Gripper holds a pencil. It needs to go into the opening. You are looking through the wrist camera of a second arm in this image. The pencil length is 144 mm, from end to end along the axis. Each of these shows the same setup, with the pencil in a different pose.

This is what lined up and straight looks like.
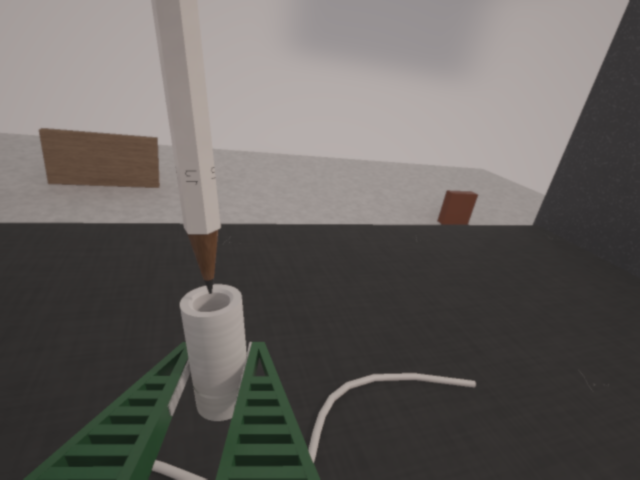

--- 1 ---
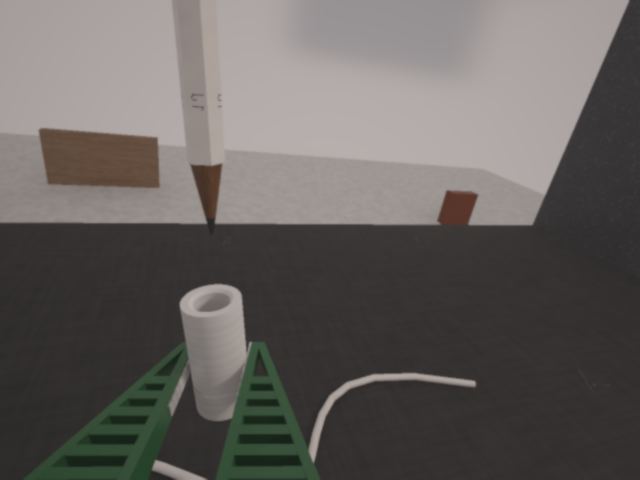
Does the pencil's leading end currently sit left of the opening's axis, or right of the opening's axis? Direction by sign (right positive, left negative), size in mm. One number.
2.4
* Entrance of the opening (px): (211, 299)
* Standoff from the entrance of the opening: 20.4 mm

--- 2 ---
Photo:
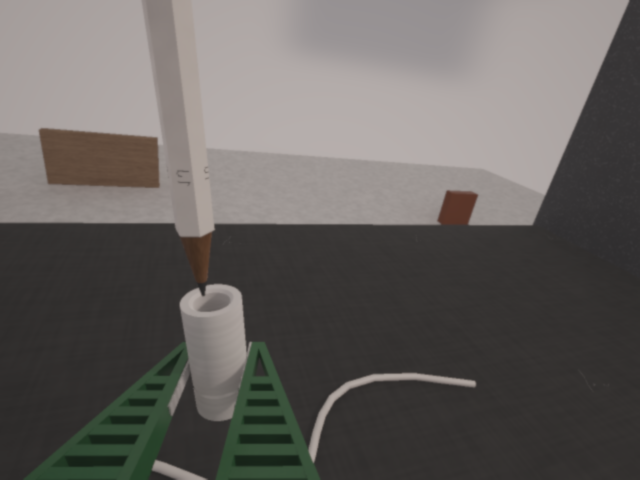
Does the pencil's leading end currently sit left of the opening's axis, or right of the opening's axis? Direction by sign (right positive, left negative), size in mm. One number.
-2.1
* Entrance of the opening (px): (211, 299)
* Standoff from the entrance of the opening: 3.8 mm

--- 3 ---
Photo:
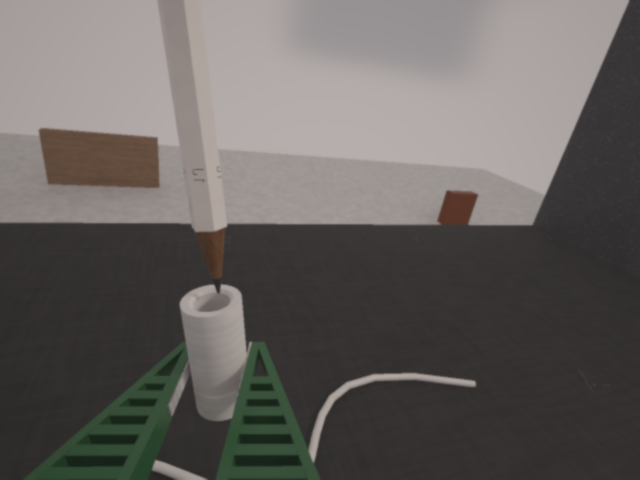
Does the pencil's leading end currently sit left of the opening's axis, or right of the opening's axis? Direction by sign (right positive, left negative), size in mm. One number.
2.4
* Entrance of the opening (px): (211, 299)
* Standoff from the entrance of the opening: 1.5 mm

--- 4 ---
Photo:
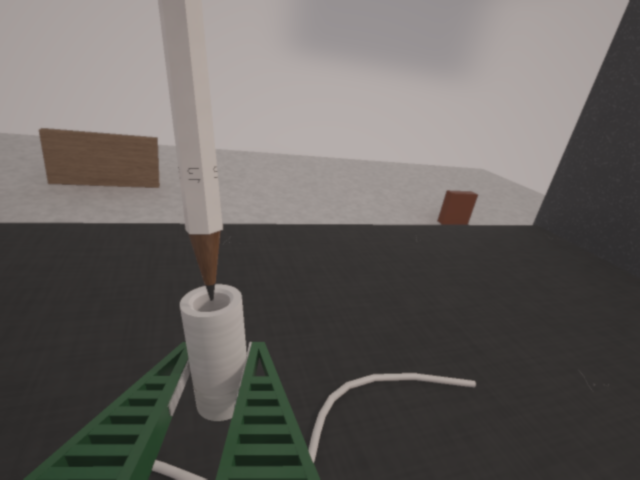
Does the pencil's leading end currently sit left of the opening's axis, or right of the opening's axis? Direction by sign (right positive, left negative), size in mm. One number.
0.1
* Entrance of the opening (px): (211, 299)
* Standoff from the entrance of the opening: 2.6 mm

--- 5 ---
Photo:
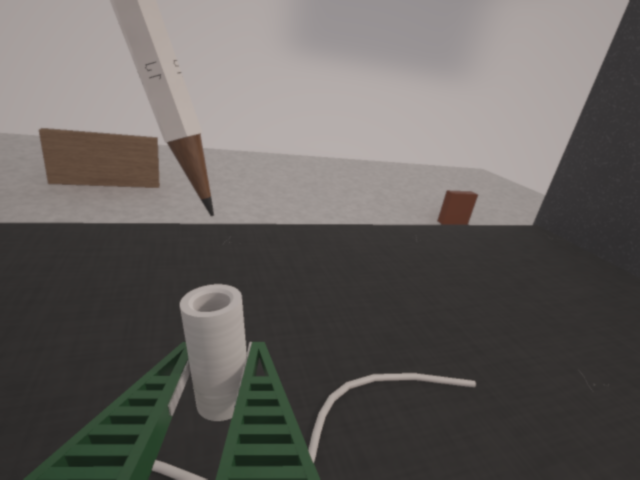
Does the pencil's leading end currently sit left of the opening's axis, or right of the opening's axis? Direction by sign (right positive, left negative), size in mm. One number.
3.1
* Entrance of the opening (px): (211, 299)
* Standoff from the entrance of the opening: 28.1 mm

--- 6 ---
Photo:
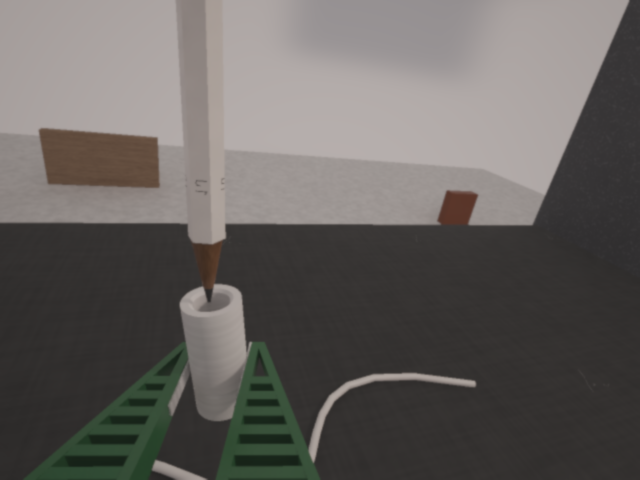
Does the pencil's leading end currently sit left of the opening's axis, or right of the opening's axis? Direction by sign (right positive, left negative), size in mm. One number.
-0.7
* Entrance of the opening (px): (211, 299)
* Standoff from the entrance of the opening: 0.2 mm

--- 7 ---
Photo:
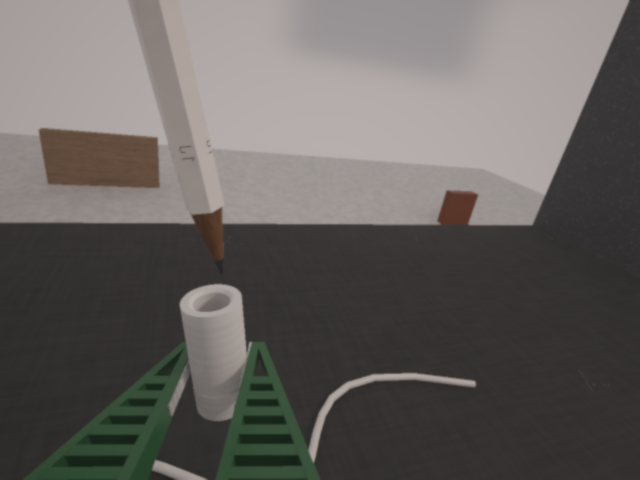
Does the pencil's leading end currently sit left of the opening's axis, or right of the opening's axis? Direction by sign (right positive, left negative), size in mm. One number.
4.0
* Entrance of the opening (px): (211, 299)
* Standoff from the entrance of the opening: 10.0 mm
